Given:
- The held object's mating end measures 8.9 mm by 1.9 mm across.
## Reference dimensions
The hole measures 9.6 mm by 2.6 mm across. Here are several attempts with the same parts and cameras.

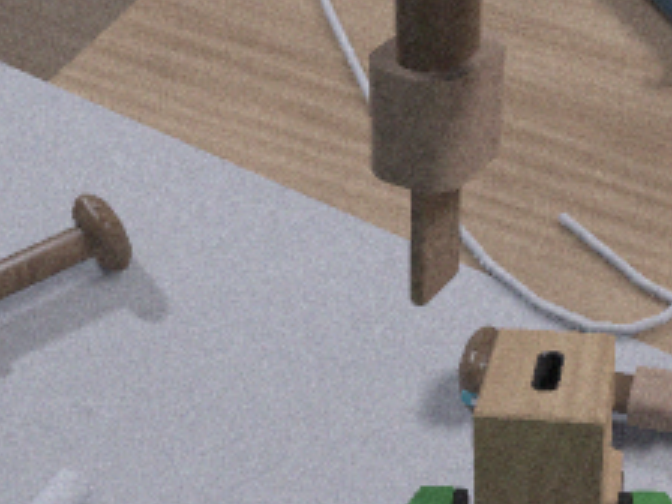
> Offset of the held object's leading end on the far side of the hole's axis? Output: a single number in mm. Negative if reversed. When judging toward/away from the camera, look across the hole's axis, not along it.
-2.6
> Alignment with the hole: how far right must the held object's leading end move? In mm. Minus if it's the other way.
12.5
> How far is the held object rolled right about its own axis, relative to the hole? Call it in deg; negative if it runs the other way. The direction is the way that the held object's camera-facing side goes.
-18

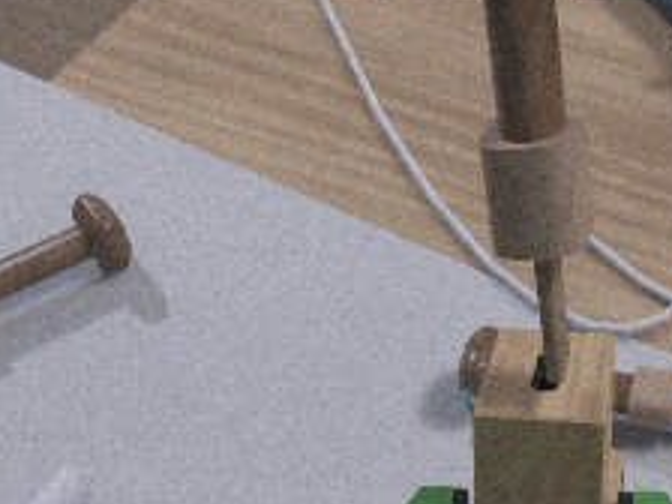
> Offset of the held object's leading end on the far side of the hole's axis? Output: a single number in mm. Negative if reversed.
-5.9
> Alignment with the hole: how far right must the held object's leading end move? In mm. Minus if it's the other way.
-1.2
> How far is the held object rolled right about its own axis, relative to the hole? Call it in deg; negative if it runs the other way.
0

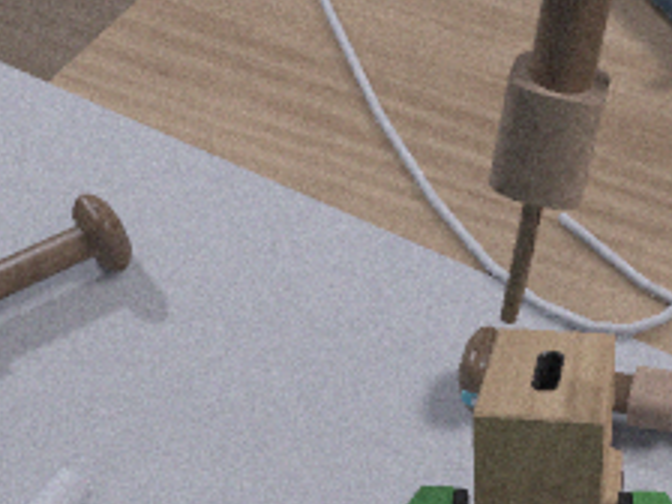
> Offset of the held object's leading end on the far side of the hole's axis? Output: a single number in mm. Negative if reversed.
0.4
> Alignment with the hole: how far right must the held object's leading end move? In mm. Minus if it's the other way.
4.2
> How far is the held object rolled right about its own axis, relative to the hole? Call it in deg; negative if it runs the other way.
0

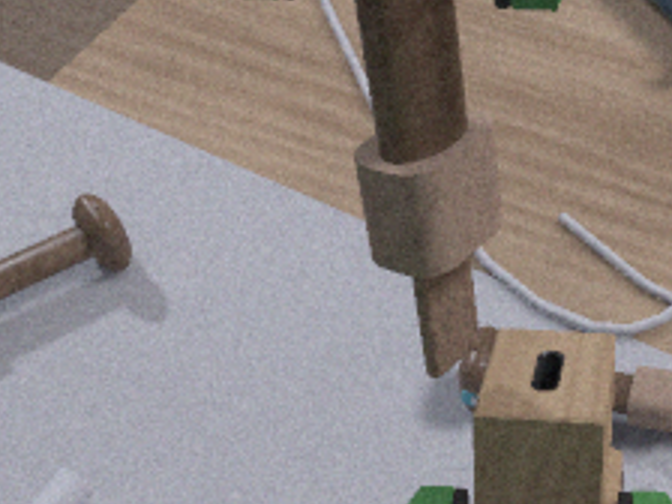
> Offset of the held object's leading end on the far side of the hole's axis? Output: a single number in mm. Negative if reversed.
-3.6
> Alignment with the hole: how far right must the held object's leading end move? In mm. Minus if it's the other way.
10.7
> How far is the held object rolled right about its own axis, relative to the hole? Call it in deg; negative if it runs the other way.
-26

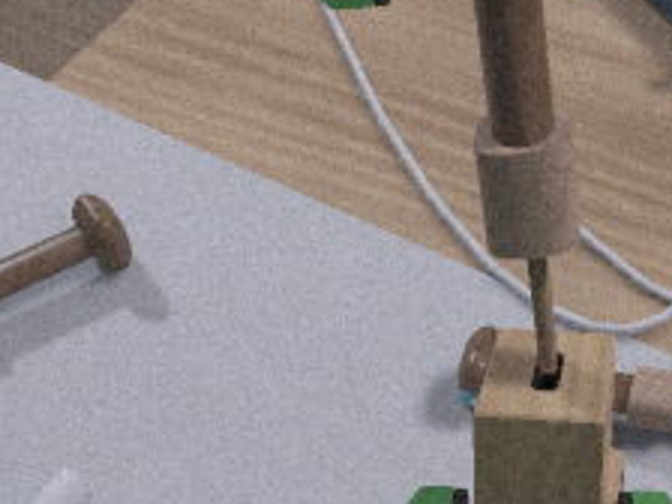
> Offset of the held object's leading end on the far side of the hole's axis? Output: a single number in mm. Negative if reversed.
-0.2
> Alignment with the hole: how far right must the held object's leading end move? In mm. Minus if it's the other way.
0.0
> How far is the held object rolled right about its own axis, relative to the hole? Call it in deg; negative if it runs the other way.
6

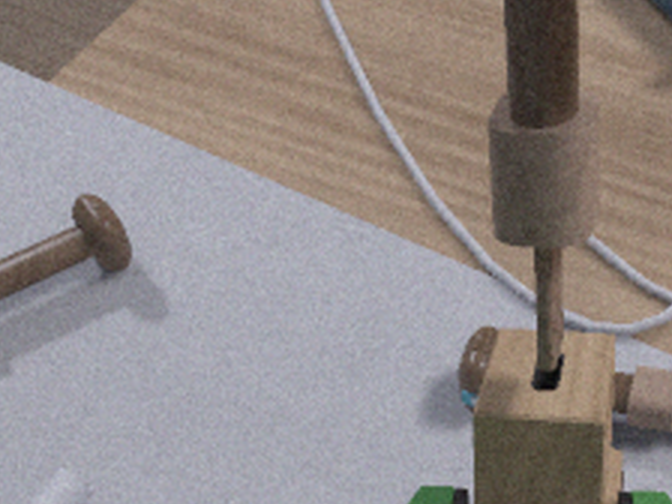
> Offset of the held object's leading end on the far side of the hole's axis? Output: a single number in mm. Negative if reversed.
-7.6
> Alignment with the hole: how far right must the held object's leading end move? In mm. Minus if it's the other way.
-0.3
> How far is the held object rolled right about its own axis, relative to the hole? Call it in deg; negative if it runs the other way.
-1

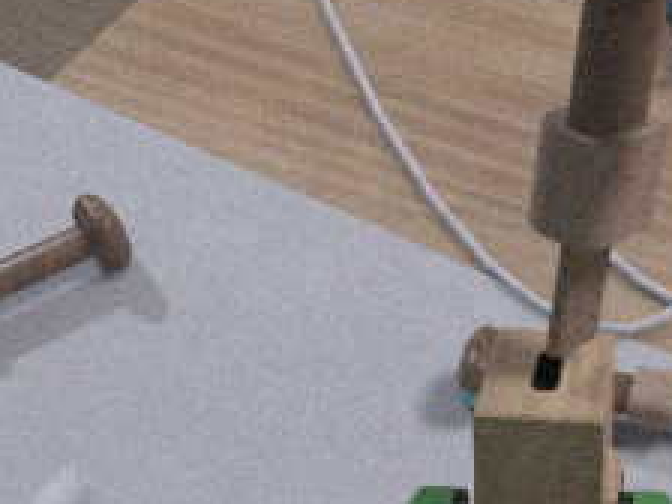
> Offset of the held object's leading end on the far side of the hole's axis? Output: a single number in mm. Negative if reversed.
0.8
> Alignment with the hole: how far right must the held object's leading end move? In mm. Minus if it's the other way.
-2.6
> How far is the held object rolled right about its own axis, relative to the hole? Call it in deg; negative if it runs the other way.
-30
